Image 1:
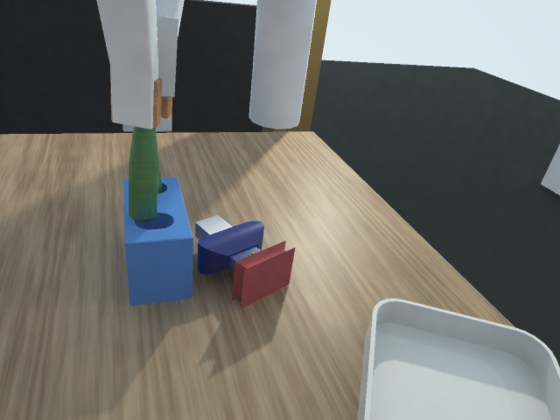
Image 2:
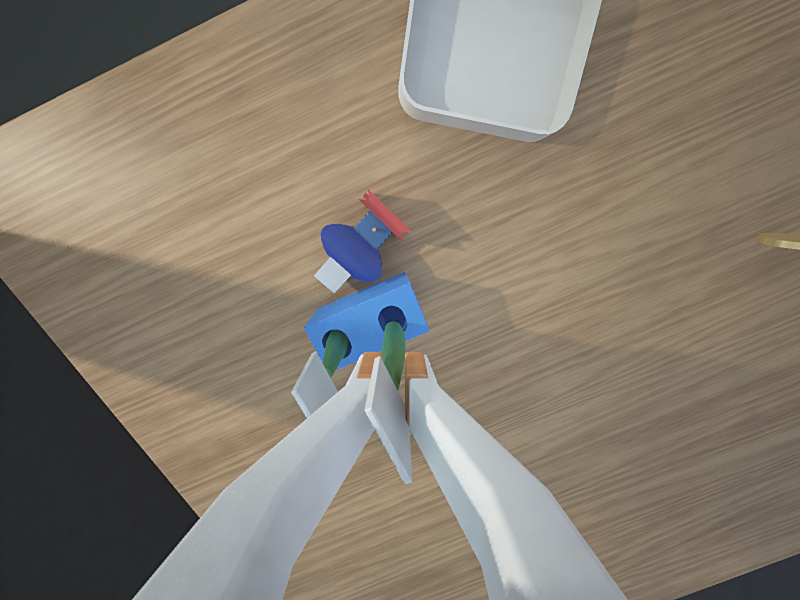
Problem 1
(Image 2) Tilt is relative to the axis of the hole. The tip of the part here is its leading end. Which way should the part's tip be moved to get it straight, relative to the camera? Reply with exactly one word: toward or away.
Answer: toward
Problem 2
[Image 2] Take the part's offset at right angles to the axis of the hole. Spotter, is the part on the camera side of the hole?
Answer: No
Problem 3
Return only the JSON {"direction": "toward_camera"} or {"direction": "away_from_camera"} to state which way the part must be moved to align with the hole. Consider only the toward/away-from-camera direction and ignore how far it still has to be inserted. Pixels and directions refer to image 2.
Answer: {"direction": "toward_camera"}
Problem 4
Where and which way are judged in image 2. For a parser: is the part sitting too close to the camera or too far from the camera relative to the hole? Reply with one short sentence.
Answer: It is too far from the camera.
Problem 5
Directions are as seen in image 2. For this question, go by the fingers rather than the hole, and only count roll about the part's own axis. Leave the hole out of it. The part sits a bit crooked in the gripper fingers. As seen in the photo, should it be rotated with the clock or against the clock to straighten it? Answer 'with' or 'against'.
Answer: with
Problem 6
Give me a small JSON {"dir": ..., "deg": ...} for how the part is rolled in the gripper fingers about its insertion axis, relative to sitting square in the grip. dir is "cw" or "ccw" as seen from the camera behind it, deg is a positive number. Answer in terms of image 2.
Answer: {"dir": "ccw", "deg": 25}
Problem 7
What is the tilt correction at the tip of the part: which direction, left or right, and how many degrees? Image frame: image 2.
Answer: Left, 3°
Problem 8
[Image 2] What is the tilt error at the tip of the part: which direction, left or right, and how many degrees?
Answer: Right, 3°
